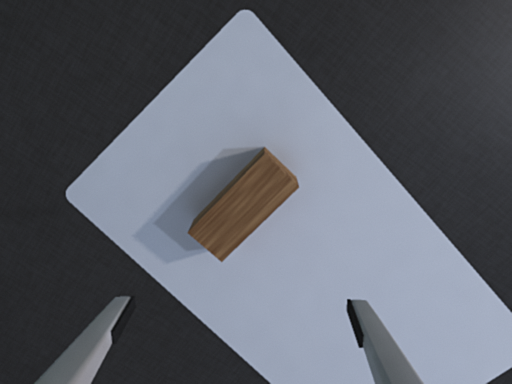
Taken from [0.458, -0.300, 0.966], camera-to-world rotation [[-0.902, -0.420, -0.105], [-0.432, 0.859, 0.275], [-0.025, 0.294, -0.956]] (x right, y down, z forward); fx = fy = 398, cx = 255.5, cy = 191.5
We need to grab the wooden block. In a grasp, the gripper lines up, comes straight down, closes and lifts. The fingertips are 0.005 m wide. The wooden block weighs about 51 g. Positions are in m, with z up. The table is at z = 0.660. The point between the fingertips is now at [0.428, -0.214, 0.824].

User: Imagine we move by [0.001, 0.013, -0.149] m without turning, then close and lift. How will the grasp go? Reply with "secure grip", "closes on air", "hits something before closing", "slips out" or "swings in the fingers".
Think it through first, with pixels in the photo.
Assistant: Open fingertips: [188, 207] and [299, 208]
Their height above the table: 0.016 m
Way in: clear.
The fingers overlap it by 0.014 m from their tips.
Width at the pads: 0.051 m
Once gripped, the pads press on it about 25° from head-on.
Weight: about 51 g
Center of mass: [243, 204], 0.003 m horizontally from the middle of where it's gripped
The pads can hold that.
Answer: secure grip

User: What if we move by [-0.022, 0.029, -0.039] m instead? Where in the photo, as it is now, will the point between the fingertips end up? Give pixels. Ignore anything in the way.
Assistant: [259, 321]

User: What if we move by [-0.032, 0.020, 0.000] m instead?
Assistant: [288, 368]

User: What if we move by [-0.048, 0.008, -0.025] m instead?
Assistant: [326, 326]

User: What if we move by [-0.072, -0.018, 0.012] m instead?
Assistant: [427, 357]

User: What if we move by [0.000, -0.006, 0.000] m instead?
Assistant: [247, 290]

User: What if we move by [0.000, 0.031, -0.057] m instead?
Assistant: [223, 289]

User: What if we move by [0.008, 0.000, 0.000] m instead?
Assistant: [221, 294]

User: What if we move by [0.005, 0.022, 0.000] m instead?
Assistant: [207, 339]
